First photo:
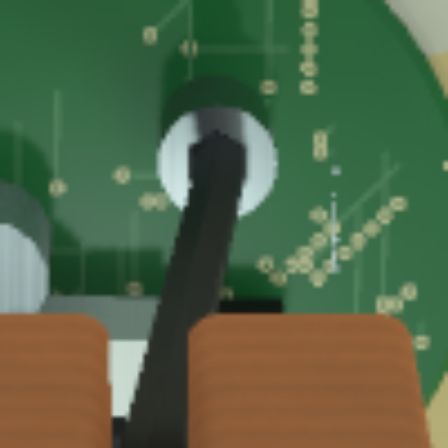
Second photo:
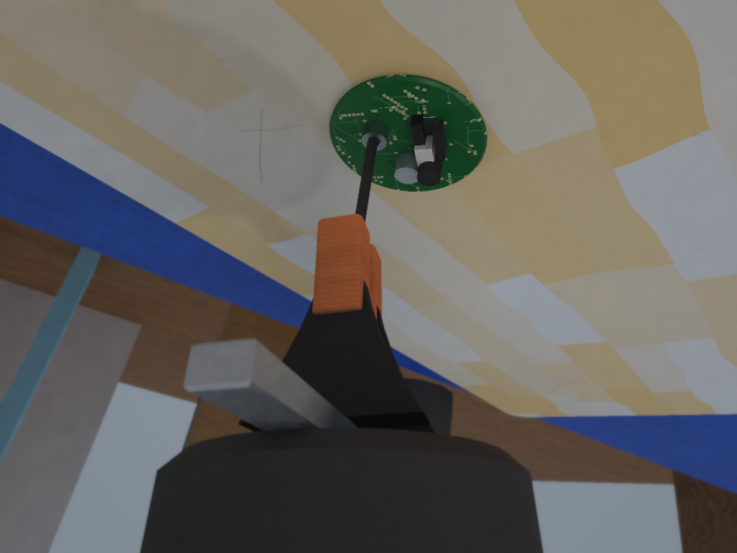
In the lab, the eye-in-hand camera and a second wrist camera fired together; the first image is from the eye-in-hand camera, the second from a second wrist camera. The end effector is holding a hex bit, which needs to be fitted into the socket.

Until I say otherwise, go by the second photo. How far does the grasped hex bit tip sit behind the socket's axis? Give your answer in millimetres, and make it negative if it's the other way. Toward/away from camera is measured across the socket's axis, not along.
-0.2
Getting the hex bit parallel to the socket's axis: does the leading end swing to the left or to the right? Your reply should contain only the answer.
right
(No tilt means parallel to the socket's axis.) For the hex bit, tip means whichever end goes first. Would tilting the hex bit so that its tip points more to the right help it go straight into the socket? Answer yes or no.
yes
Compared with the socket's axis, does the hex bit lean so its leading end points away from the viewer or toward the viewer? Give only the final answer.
toward
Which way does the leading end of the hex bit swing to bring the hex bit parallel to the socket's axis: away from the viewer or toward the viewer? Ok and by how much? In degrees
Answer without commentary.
away, 8°
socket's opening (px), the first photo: (217, 163)
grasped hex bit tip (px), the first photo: (223, 160)
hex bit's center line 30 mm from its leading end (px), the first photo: (159, 427)
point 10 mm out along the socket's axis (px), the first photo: (223, 239)
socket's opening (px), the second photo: (374, 141)
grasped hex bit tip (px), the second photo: (372, 141)
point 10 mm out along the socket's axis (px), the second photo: (368, 168)
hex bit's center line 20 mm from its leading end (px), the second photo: (362, 203)
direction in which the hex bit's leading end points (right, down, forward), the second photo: [0.14, -0.93, 0.34]
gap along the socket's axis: 0.3 mm
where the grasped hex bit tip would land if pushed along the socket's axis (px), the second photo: (372, 140)
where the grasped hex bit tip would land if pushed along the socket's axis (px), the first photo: (223, 158)
